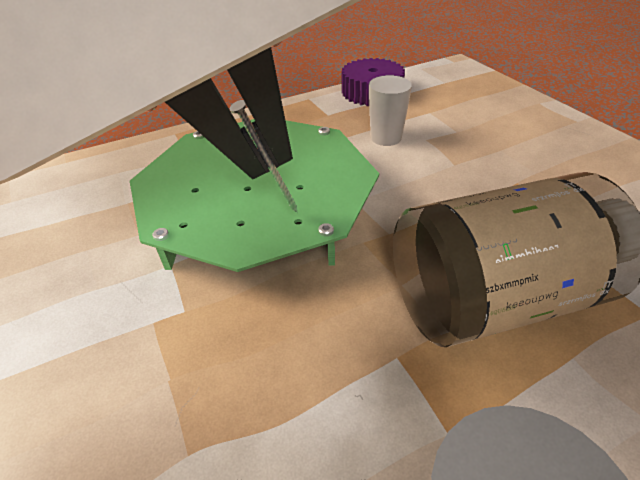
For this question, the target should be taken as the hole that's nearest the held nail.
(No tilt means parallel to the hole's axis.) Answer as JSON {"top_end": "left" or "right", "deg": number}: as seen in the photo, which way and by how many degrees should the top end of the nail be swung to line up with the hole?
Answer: {"top_end": "right", "deg": 18}
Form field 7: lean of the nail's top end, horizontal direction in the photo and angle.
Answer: Left, 18°
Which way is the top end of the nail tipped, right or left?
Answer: It's tipped left.
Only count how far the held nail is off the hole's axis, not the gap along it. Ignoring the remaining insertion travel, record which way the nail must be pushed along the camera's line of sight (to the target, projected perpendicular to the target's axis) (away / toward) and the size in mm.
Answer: Toward, 2.5 mm
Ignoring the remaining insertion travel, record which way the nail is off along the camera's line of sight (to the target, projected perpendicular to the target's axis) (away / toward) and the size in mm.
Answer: Away, 2.5 mm
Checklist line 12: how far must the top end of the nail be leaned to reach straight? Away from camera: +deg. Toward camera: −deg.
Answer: 5°
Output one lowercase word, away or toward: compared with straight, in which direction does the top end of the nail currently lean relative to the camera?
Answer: toward
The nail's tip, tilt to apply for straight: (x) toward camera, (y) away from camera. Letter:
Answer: x
